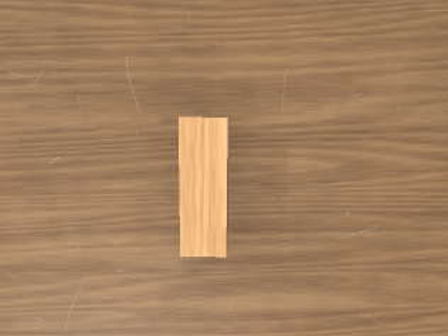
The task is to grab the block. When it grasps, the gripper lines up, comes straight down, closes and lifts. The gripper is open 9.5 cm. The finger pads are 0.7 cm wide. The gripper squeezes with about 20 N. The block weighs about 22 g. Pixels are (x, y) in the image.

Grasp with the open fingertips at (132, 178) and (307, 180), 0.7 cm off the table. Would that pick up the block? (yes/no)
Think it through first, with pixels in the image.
Way in: clear.
The fingers overlap it by 1.5 cm from their tips.
Width at the pads: 2.4 cm
Once gripped, the pads press on it head-on.
Weight: about 22 g
Center of mass: (204, 188), 0.5 cm horizontally from the middle of where it's gripped
The pads can hold that.
Answer: yes
